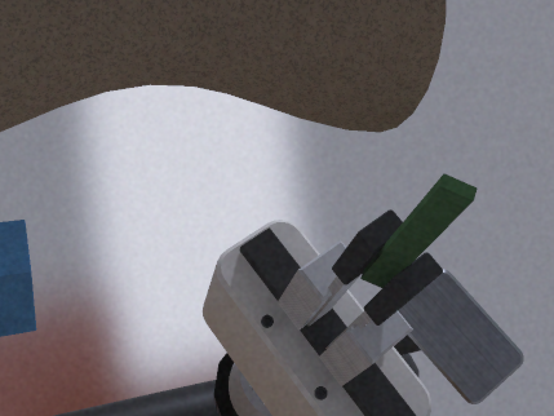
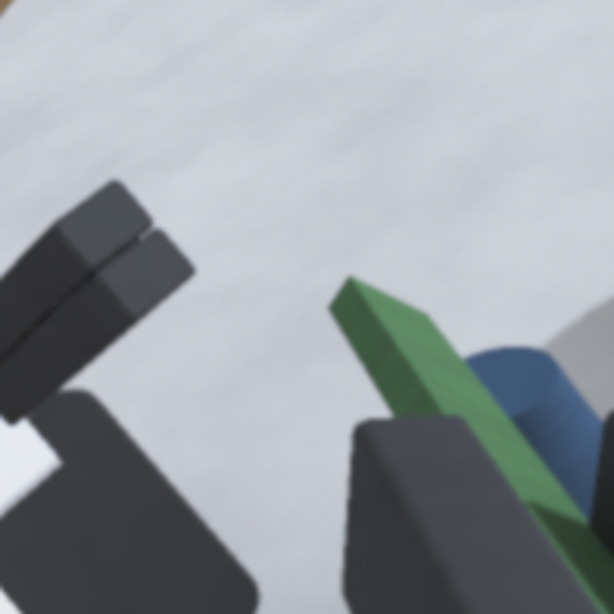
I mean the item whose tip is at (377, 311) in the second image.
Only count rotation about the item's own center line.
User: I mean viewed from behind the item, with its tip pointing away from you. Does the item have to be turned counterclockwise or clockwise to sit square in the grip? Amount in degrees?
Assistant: 30° counterclockwise
